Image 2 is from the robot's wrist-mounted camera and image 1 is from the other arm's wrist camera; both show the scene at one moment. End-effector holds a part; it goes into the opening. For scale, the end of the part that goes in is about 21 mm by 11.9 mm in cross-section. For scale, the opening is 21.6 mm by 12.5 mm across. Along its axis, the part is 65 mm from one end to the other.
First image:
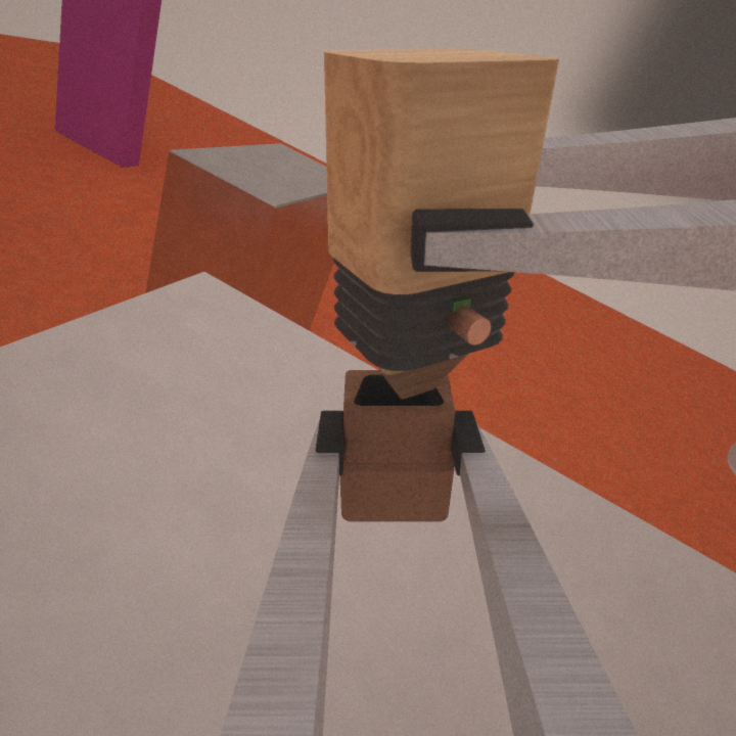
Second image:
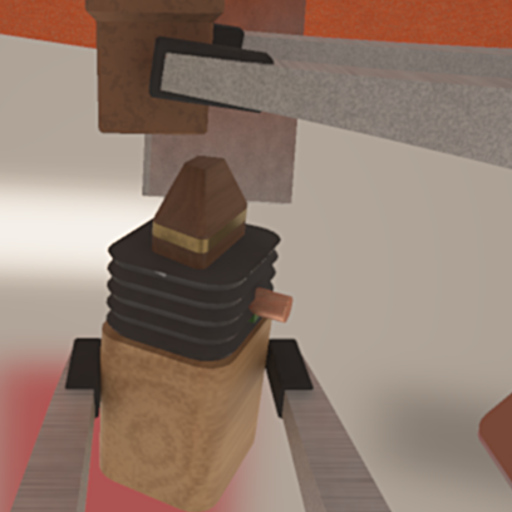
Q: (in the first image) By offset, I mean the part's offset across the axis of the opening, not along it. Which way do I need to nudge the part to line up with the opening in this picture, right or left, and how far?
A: Left, 3 mm
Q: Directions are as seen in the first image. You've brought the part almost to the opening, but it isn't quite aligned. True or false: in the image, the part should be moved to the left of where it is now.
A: True
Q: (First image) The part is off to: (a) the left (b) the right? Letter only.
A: b
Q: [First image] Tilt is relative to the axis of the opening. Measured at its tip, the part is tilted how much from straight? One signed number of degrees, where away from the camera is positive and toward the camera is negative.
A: -2°
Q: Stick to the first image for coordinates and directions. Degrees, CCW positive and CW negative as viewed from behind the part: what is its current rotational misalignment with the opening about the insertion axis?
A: 28°
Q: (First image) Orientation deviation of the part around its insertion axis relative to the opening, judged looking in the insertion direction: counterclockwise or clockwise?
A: counterclockwise
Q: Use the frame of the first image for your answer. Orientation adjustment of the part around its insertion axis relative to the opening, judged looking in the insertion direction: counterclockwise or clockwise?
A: clockwise
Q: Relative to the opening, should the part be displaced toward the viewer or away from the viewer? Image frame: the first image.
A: Away from the viewer
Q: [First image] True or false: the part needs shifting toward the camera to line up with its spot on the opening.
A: False
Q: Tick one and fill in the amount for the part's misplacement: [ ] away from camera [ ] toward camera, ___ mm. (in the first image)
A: Toward camera, 9 mm
